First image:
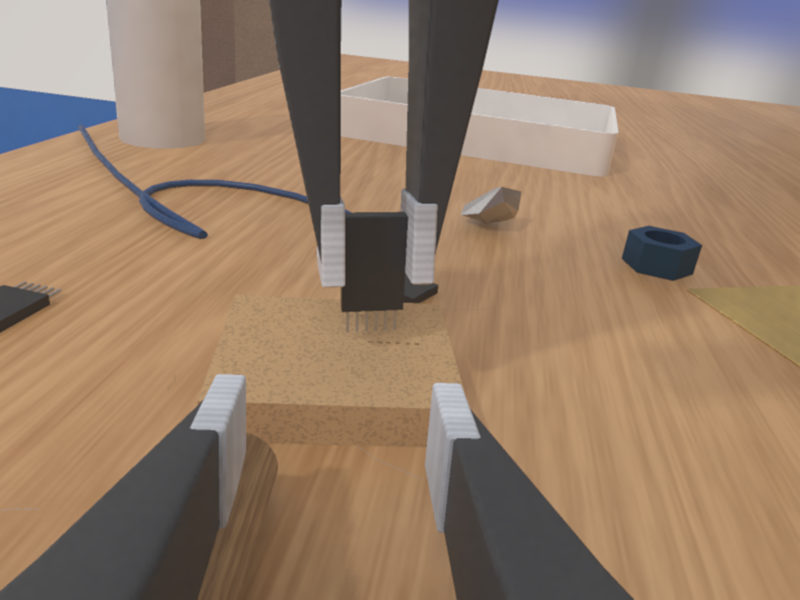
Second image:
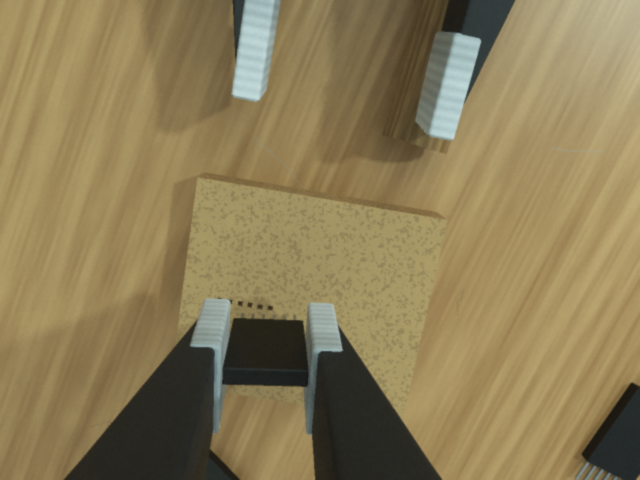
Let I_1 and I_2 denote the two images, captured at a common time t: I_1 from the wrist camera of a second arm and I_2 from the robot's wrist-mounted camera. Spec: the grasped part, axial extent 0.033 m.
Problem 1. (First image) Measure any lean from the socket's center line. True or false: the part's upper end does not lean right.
true
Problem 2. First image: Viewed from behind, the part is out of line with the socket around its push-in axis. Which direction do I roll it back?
Clockwise
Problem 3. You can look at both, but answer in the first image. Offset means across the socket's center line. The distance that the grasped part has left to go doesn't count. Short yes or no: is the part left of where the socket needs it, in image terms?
Yes
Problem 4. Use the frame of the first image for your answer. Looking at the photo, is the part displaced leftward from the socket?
Yes
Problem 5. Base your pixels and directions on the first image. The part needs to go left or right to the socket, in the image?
Right
